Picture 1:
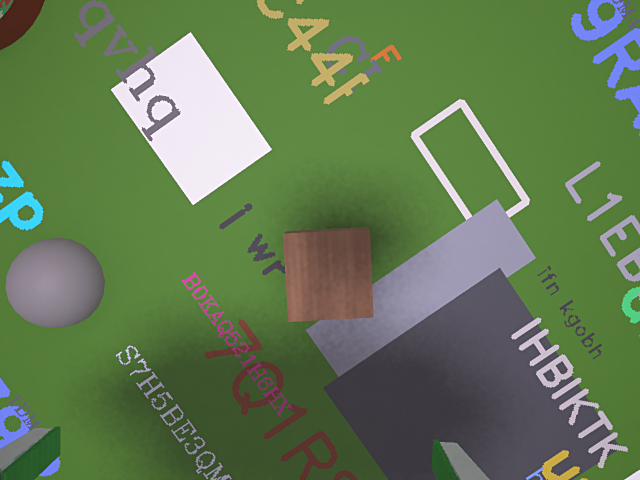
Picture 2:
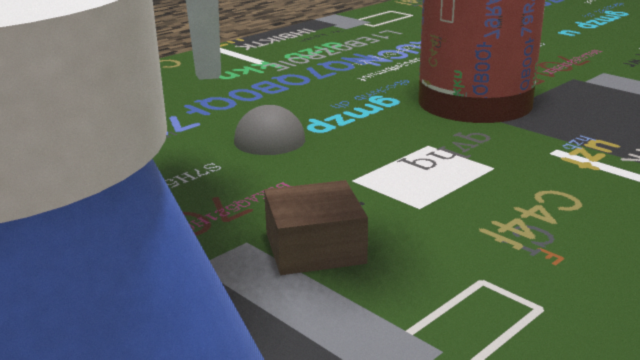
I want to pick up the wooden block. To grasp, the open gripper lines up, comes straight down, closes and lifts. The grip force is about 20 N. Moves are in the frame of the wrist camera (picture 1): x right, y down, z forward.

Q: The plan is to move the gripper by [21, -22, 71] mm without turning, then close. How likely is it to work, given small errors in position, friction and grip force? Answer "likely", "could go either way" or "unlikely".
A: could go either way
